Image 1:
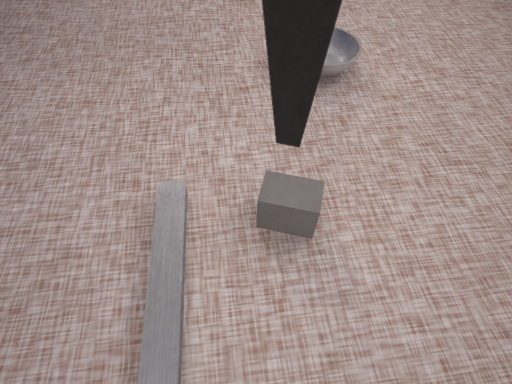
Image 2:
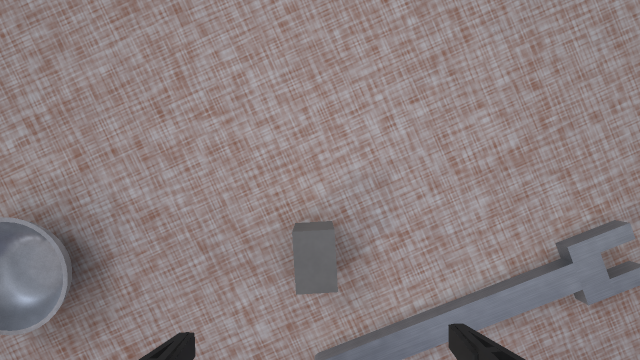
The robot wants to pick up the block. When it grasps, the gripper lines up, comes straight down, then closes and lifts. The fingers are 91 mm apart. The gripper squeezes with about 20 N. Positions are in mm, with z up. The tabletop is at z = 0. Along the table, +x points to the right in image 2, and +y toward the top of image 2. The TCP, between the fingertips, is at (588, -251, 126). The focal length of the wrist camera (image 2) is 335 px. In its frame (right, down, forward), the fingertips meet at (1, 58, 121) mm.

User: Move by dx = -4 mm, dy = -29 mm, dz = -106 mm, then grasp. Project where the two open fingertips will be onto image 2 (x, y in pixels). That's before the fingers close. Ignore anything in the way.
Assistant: (247, 302) and (380, 298)

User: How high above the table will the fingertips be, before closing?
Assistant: 20 mm

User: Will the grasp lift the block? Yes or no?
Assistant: No

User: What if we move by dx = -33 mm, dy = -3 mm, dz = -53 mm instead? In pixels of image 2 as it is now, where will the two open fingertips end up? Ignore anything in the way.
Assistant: (168, 294) and (344, 289)
